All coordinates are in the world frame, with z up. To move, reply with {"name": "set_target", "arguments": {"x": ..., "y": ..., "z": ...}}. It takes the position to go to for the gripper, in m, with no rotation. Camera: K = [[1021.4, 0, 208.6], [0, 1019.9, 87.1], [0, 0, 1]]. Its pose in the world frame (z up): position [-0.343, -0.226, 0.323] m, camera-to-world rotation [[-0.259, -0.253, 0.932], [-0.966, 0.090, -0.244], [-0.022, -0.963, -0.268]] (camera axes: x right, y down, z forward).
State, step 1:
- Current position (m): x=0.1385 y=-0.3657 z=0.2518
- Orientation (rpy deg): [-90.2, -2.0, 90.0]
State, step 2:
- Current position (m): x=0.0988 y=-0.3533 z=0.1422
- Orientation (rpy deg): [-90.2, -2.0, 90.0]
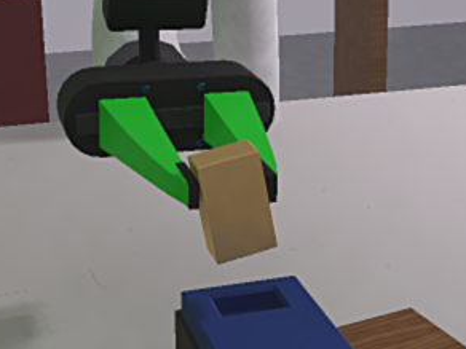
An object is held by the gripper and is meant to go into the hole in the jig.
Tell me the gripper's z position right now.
0.1422
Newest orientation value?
[-90.2, -2.0, 90.0]
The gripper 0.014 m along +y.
{"name": "set_target", "arguments": {"x": 0.0988, "y": -0.3393, "z": 0.1422}}
